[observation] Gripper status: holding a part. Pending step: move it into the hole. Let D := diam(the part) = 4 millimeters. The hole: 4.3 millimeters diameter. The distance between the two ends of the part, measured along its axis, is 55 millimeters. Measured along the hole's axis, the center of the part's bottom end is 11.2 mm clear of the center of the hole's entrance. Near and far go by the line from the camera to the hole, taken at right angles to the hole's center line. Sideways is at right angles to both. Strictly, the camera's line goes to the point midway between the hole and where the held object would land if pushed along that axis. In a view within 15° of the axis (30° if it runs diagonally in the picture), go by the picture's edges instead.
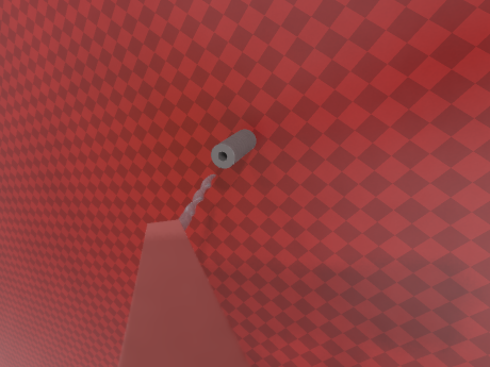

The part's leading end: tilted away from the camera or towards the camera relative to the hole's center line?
away
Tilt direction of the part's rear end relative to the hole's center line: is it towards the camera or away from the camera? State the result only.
towards
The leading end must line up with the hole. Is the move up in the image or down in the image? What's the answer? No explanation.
up
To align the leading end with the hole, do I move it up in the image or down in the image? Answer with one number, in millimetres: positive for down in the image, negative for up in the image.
-4.2
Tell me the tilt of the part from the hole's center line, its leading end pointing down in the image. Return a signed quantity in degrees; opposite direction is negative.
-10.8
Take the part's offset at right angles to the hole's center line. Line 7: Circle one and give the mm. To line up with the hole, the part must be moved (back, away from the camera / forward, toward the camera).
Forward, toward the camera, 3.4 mm
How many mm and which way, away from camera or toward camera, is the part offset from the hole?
3.4 mm away from the camera.
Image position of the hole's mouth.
[222, 156]
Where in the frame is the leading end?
[211, 176]
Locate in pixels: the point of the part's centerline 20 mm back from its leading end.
[196, 201]
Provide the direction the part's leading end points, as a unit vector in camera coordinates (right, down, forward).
[0.41, -0.47, 0.78]
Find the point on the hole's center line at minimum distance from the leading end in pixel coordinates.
[211, 164]
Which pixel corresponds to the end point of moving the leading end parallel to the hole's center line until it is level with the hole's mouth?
[222, 167]
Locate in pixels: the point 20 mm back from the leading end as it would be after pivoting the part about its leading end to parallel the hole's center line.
[188, 194]
